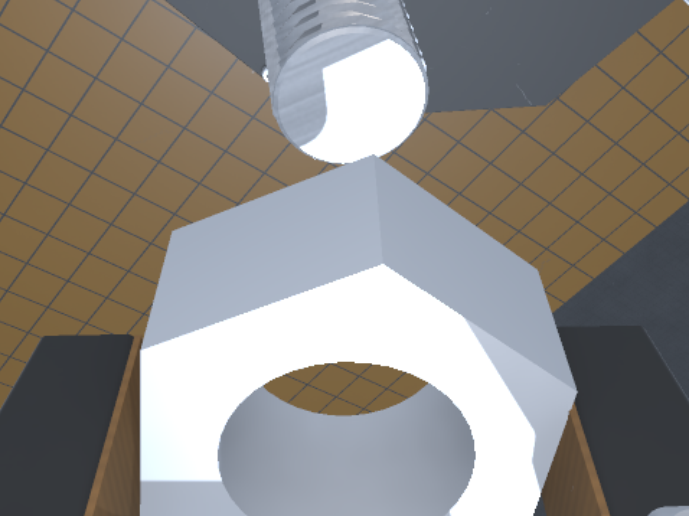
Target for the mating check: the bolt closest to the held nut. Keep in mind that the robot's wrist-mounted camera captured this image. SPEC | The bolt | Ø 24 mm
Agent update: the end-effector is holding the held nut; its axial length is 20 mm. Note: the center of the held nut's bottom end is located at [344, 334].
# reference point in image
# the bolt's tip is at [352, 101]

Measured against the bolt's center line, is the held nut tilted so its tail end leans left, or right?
Left

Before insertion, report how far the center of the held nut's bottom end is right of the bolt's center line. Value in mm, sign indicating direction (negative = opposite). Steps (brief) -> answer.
Leading end at [344, 334], bolt at [352, 101]
Gap along the axis ≈ 47.1 mm
Pushed straight on, it lands at [304, 103]
Its miss has a component of 47.1 px left
Scale that way ≈ 6.84 px/mm
Offset = 47.1 / 6.84 = 6.9 mm
So: -6.9

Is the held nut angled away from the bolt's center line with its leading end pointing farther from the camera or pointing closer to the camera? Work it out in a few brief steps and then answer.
If it were straight, the held nut would be seen about 46° from end-on
It's seen about 36° from end-on
Its tail end leans 46 - 36 = 10° closer to the camera, so its leading end points farther from the camera
So: Farther

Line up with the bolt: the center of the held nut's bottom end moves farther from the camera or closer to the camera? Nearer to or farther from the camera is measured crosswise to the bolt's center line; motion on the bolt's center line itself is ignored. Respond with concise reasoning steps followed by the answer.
Leading end at [344, 334], bolt at [352, 101]
Gap along the axis ≈ 47.1 mm
Pushed straight on, it lands at [304, 103]
Its miss has a component of 8.0 px closer to the camera
Scale that way ≈ 5.93 px/mm
Offset = 8.0 / 5.93 = 1.3 mm
So: Farther

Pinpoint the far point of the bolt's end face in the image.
[363, 161]

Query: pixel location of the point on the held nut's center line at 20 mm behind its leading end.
[346, 459]

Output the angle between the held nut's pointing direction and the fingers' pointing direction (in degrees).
0 degrees

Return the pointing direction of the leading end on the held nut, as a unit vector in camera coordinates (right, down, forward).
[-0.01, -0.60, 0.80]

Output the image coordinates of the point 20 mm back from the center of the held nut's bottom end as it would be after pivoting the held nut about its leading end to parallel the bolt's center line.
[369, 481]
